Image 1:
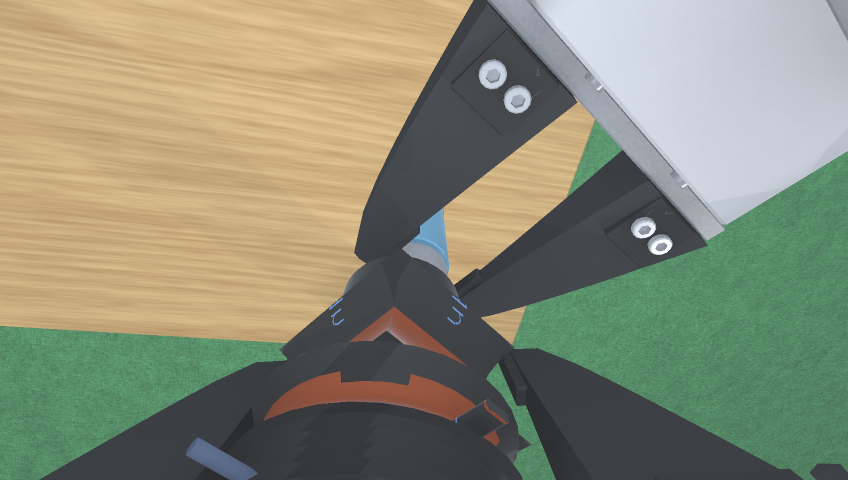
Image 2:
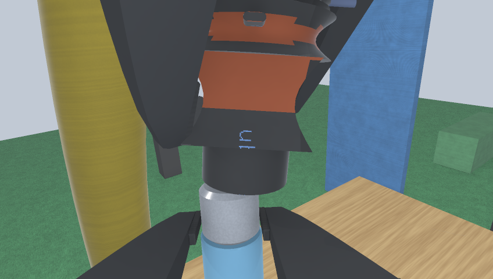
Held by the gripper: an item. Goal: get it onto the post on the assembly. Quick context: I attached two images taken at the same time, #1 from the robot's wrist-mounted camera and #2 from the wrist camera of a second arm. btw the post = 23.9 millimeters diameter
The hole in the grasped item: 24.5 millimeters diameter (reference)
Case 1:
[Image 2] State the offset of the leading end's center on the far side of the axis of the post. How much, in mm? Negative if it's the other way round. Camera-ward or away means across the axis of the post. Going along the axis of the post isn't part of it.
-3.4
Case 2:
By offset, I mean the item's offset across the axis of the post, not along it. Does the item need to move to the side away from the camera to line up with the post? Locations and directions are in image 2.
Yes
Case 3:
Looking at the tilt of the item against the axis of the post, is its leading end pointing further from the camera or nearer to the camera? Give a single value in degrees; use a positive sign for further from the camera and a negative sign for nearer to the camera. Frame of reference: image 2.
+1
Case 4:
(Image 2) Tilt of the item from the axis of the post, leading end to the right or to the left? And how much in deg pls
Left, 6°
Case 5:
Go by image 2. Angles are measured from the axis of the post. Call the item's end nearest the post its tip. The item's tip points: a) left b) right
a
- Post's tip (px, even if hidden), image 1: (410, 313)
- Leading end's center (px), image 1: (401, 304)
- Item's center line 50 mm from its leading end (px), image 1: (378, 467)
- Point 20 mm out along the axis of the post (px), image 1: (410, 367)
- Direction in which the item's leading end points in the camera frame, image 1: [0.04, -0.50, 0.86]
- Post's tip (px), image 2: (228, 183)
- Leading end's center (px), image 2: (244, 177)
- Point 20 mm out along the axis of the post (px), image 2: (225, 134)
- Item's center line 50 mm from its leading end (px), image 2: (252, 41)
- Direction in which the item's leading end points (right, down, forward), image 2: [-0.06, 0.97, 0.23]
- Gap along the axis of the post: 3.3 mm
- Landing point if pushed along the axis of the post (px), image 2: (244, 185)
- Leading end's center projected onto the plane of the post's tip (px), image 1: (401, 296)
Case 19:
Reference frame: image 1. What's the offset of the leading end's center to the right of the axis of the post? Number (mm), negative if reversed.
-2.7
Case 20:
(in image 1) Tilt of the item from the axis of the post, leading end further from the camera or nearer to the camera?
Further
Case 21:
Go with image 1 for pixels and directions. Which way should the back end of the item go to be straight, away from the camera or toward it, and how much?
Away from the camera, 4 degrees.
